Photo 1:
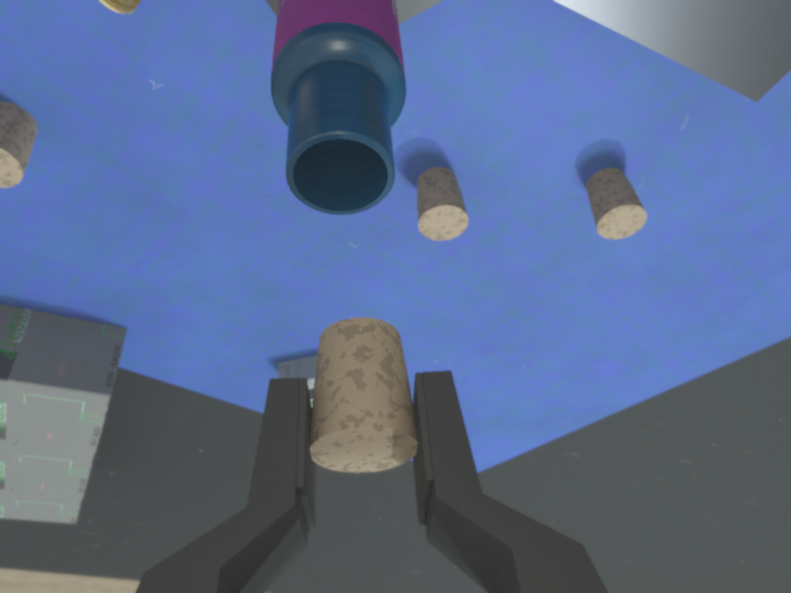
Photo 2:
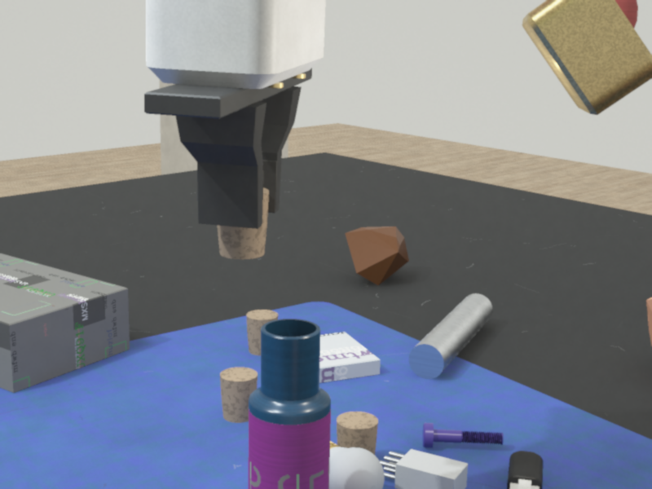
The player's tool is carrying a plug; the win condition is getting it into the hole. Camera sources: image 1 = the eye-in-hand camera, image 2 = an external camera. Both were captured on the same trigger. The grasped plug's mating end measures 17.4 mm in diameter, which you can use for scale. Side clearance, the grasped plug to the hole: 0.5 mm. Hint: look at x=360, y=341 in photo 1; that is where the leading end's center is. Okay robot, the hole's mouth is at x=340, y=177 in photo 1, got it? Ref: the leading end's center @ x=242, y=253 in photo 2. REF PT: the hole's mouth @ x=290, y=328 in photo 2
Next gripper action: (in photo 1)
Move the plug 0.003 m left and 0.017 m closer to the camera. Then guide it straight in.
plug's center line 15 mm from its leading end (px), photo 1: x=362, y=412
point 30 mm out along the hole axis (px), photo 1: x=343, y=299
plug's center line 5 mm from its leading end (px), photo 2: x=242, y=239
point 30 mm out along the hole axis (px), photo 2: x=291, y=246
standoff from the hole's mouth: 0.027 m
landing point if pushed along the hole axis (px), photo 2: x=242, y=326
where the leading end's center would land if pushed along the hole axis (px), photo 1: x=356, y=237
